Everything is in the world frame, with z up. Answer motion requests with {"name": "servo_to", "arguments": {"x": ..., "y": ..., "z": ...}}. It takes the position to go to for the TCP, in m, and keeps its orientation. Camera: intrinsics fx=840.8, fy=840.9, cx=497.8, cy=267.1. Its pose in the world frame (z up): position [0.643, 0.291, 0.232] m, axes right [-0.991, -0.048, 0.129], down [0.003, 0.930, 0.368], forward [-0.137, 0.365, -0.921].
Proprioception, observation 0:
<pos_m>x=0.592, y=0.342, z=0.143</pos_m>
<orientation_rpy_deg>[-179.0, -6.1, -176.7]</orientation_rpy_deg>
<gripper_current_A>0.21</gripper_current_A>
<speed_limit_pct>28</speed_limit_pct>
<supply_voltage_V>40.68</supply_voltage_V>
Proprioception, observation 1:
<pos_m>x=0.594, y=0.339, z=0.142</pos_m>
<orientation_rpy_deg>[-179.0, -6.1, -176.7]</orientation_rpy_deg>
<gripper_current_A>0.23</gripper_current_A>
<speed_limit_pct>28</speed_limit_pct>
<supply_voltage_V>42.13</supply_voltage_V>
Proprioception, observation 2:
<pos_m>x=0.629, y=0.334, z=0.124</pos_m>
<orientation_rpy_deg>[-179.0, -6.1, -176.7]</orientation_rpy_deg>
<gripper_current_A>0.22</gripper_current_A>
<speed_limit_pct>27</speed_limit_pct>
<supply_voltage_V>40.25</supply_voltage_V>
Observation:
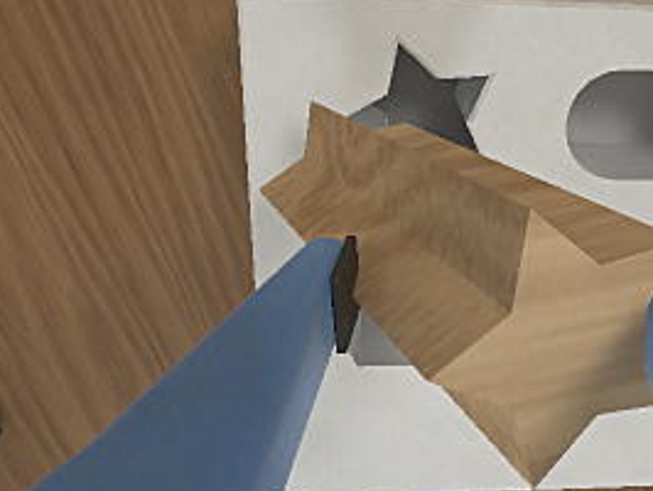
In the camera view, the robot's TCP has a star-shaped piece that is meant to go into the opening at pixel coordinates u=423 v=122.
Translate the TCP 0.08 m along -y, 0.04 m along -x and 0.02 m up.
{"name": "servo_to", "arguments": {"x": 0.589, "y": 0.254, "z": 0.144}}
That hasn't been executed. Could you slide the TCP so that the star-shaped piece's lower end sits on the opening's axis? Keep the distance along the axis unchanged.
{"name": "servo_to", "arguments": {"x": 0.612, "y": 0.325, "z": 0.124}}
